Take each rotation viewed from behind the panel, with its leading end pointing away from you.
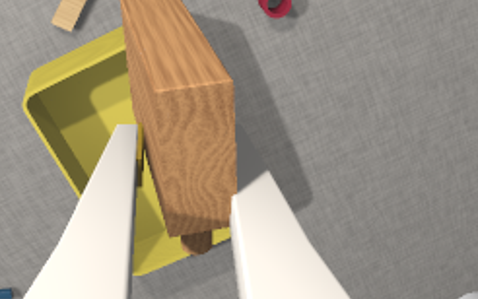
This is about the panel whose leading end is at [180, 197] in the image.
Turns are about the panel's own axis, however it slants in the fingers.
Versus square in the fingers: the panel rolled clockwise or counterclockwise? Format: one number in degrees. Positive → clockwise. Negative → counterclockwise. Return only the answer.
-10

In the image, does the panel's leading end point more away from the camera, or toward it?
away
